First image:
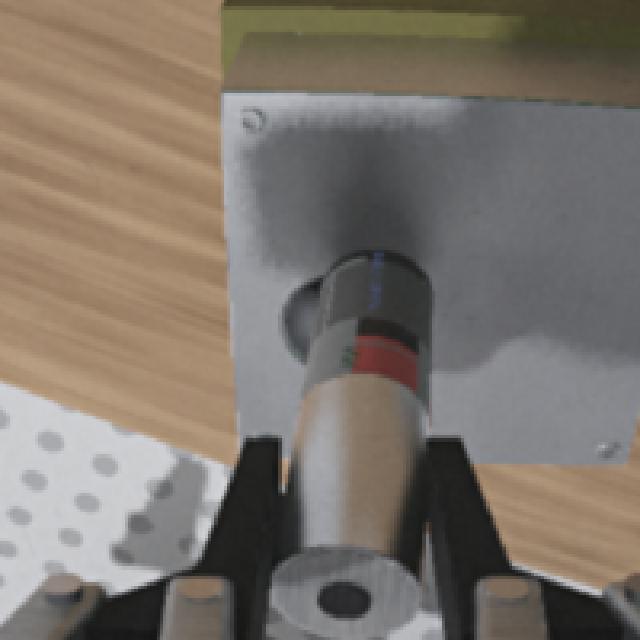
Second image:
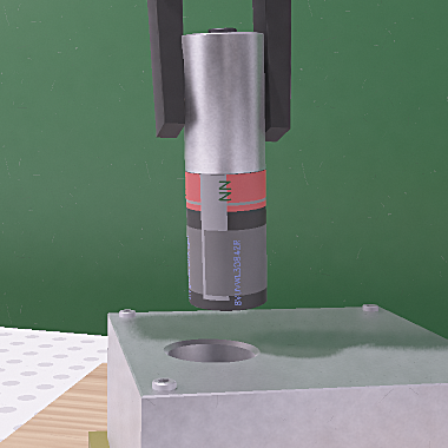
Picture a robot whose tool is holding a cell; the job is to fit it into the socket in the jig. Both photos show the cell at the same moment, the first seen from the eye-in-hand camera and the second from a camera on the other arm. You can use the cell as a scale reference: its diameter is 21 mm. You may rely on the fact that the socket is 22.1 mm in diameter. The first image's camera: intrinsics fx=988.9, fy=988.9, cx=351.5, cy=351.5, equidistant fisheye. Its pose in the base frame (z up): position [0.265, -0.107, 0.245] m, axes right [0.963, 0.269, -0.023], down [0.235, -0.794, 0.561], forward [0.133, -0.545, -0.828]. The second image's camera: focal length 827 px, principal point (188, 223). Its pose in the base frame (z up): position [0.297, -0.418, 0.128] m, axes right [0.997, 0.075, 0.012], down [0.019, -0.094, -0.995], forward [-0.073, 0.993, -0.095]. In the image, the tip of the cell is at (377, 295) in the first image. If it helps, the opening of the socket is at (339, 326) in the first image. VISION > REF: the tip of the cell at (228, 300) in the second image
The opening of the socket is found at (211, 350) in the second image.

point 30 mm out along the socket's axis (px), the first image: (333, 417)
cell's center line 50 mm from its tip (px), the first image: (356, 490)
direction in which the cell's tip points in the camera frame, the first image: [0.08, -0.62, 0.78]
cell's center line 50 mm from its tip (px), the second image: (224, 113)
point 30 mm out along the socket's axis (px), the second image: (213, 231)
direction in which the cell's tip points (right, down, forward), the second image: [0.03, 0.98, 0.18]
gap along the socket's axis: 10 mm
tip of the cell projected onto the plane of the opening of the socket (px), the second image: (227, 337)
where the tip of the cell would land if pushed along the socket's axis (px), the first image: (377, 269)
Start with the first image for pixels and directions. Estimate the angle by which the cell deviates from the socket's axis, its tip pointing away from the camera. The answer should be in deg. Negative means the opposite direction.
-5
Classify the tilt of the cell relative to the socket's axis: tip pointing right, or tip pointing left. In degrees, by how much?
right, 3°
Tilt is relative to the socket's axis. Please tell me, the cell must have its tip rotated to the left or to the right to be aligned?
To the left.
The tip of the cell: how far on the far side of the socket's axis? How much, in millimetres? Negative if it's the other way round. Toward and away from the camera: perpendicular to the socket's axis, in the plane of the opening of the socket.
-14
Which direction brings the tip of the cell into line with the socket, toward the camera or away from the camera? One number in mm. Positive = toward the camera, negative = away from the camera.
-14
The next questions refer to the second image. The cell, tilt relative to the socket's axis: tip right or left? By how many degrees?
right, 2°
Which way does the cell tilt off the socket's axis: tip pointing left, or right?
right
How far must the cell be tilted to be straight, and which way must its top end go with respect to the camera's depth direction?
5 degrees, top end away from the camera
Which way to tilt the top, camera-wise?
Away from the camera.
